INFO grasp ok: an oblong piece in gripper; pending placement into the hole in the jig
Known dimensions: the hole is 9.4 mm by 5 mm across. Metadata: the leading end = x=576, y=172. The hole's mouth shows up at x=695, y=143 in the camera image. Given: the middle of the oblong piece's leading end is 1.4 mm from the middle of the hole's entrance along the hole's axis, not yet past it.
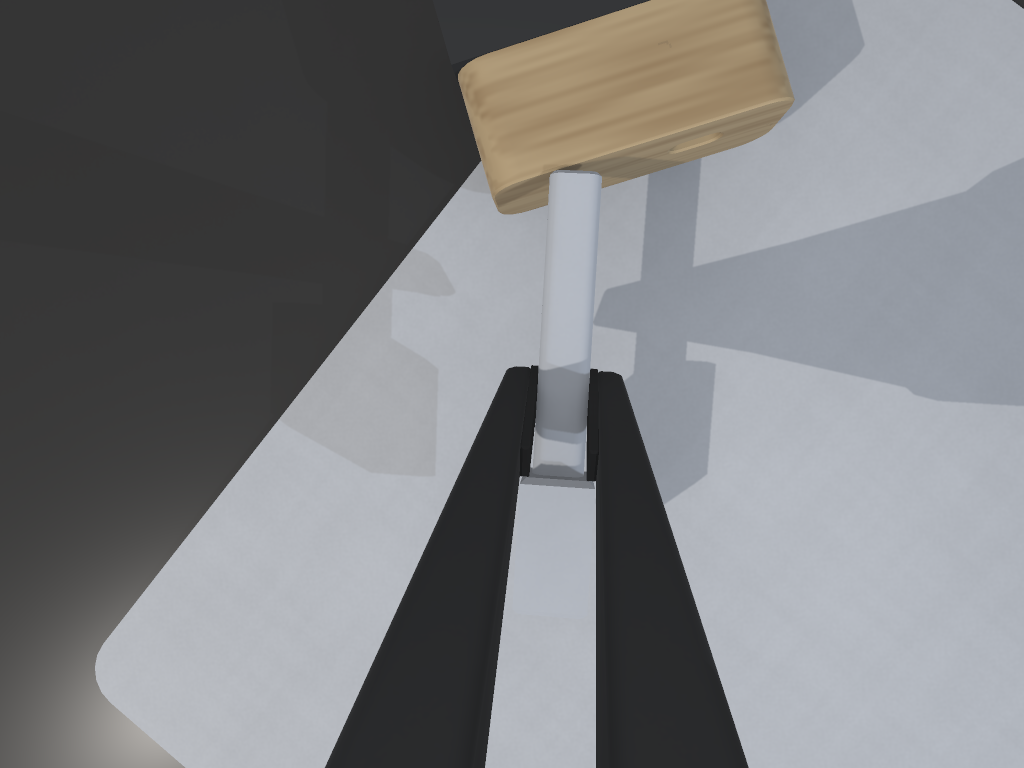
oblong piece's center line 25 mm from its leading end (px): x=567, y=324
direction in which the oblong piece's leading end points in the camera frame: [0.06, -1.00, -0.04]
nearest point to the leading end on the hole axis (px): x=697, y=150
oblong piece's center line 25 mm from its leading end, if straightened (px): x=617, y=318
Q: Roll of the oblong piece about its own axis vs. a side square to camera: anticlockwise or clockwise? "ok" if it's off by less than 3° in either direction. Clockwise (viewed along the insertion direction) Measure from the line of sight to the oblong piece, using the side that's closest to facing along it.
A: ok
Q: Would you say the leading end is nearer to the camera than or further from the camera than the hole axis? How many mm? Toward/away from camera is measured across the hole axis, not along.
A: nearer, 14 mm
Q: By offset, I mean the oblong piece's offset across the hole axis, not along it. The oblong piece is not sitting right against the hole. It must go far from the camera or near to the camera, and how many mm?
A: Far from the camera, by 14 mm.
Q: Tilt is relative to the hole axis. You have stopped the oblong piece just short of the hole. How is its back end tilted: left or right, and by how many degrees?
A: Left, 19°
